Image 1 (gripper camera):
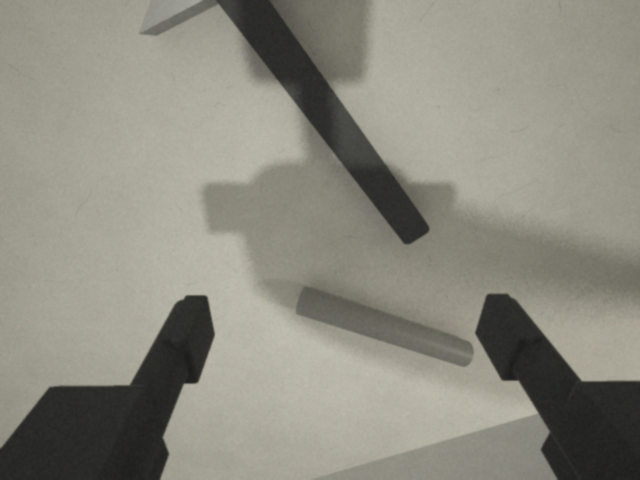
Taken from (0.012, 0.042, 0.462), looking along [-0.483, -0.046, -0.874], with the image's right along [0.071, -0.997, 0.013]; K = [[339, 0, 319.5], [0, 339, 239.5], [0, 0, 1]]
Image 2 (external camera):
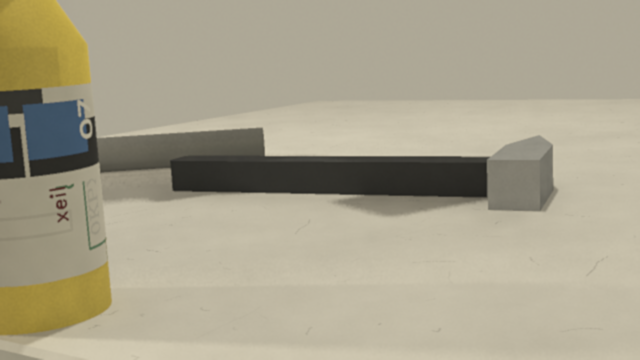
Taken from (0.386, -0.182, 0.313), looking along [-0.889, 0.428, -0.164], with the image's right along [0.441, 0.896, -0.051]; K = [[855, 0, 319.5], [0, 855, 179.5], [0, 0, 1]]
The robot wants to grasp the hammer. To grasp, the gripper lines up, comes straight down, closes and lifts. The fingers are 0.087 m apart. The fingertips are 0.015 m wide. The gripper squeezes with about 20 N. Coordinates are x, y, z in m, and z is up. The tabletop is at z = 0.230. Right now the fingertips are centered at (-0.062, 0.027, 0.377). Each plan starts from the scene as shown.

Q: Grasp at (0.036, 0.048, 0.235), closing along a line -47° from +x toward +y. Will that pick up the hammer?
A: Yes

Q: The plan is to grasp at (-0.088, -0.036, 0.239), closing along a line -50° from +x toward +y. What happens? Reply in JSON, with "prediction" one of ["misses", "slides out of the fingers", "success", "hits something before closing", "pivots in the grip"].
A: {"prediction": "pivots in the grip"}

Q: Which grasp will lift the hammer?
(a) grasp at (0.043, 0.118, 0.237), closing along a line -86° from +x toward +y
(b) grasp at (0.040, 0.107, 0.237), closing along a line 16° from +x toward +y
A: (b)

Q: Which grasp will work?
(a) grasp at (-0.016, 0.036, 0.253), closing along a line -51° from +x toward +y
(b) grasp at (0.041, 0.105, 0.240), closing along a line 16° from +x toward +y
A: (b)

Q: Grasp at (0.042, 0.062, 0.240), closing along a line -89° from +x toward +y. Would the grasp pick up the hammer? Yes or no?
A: No
